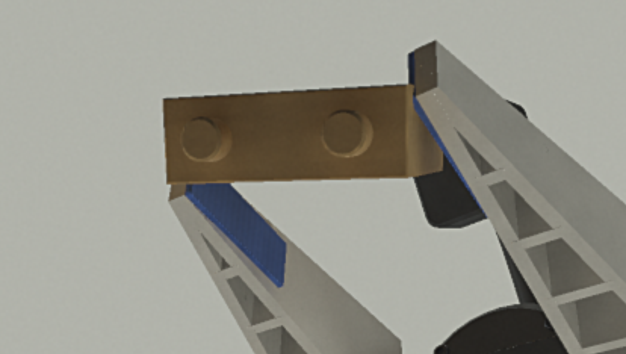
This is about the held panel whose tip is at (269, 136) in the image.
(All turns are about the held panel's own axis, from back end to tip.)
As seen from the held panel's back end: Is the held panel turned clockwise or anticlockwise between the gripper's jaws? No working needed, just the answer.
Anticlockwise
